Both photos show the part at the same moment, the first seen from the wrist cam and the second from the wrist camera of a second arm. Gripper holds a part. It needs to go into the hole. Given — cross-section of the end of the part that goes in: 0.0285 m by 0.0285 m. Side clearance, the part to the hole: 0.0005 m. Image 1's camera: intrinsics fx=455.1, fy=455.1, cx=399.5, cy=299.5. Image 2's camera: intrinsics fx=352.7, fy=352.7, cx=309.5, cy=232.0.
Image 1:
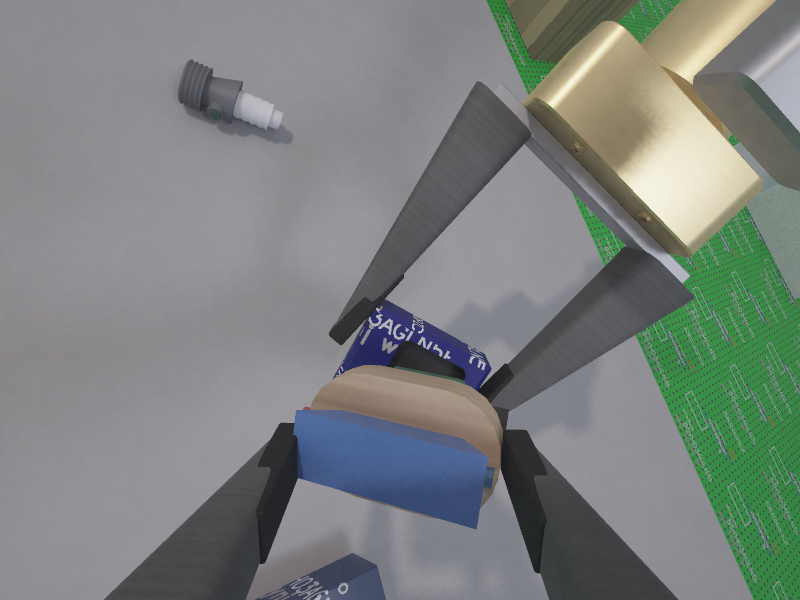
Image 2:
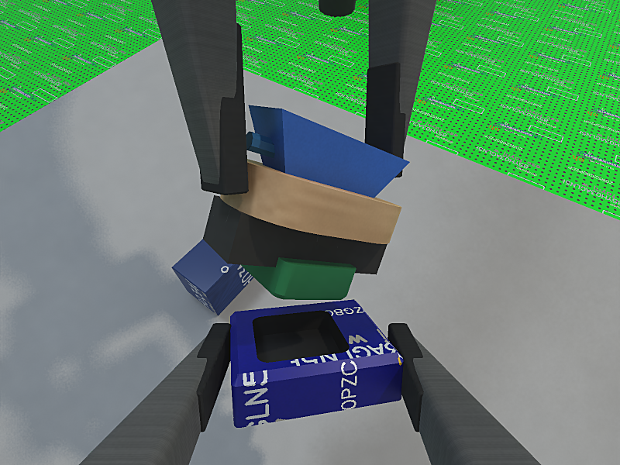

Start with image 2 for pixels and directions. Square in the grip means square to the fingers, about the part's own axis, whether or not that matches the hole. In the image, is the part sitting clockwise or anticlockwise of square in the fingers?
clockwise
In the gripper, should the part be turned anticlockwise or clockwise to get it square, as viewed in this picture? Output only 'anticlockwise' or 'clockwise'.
anticlockwise
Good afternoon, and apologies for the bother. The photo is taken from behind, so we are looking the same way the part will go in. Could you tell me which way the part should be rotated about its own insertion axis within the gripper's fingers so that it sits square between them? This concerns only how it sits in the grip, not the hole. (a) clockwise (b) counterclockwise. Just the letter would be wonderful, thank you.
b
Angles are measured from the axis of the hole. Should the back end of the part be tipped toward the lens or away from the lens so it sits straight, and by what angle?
Toward the lens, 2°
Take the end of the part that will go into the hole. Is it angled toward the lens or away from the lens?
Toward the lens
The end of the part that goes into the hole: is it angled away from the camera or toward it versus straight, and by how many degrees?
Toward the camera, 2°
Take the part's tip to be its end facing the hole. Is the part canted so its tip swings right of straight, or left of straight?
Left
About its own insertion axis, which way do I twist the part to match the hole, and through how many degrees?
Clockwise, through 23 degrees.
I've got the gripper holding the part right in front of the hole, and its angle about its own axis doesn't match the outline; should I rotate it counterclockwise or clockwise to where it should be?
Rotate it 23° clockwise.
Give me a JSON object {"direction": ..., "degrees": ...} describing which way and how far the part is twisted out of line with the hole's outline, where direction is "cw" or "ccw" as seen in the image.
{"direction": "ccw", "degrees": 23}
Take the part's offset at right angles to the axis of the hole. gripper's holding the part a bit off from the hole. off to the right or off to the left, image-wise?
to the left
